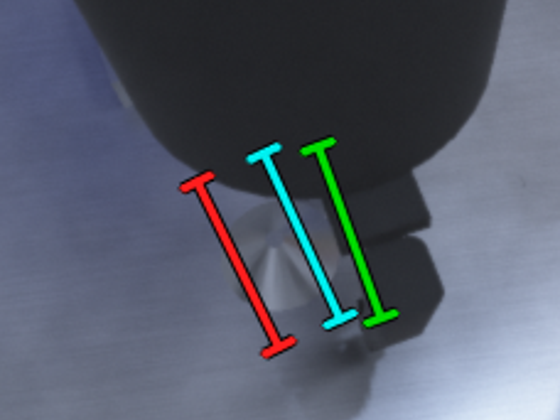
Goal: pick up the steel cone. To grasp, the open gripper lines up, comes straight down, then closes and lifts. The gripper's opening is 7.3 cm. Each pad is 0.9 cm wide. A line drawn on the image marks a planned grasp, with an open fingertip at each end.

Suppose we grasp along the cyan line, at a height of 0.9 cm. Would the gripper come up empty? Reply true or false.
true
